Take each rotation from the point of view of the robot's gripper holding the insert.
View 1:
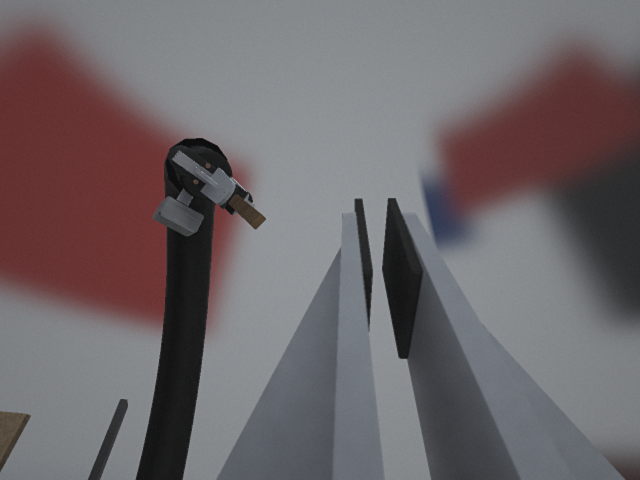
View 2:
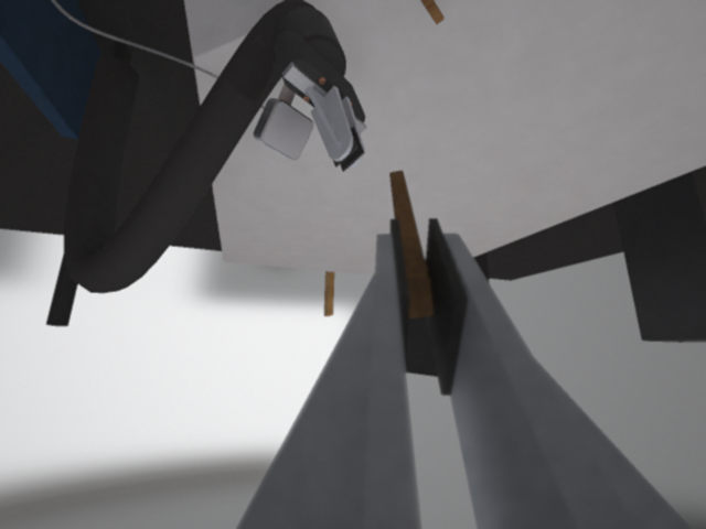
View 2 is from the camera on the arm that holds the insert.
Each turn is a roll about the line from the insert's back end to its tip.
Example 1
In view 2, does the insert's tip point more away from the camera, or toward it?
away
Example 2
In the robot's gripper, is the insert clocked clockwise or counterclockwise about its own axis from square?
counterclockwise
